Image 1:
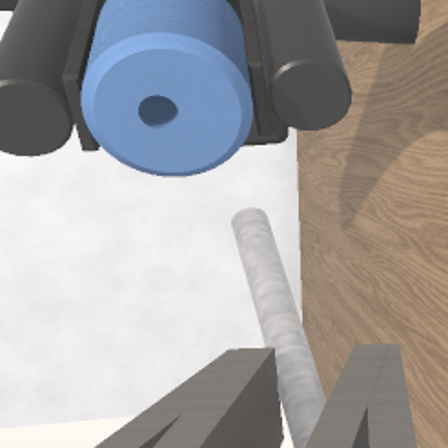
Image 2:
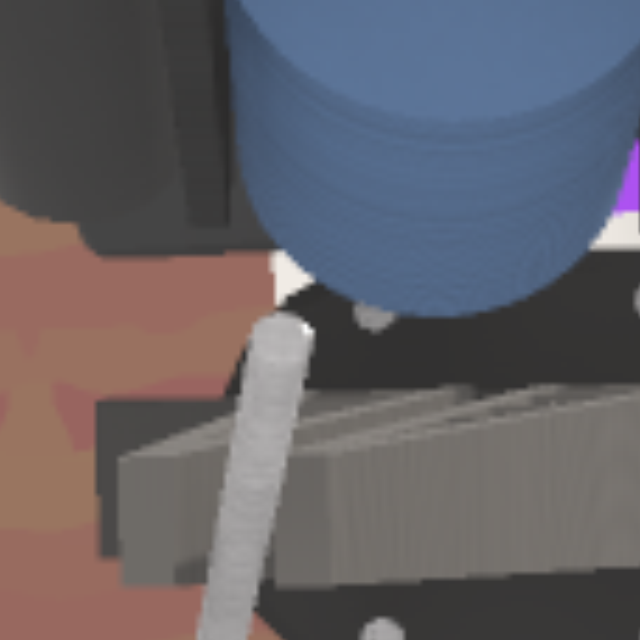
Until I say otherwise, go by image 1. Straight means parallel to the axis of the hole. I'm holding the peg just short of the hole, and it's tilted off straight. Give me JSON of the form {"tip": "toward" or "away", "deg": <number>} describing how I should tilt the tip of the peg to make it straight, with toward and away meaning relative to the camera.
{"tip": "away", "deg": 11}
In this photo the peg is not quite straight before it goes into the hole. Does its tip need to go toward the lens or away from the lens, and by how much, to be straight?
Away from the lens, 11°
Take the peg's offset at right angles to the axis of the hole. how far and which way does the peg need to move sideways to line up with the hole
10.4 mm left
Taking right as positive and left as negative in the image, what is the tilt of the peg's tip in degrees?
-9°
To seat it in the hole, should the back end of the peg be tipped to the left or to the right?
left
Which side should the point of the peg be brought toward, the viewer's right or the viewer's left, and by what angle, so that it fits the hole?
The viewer's right, 9°
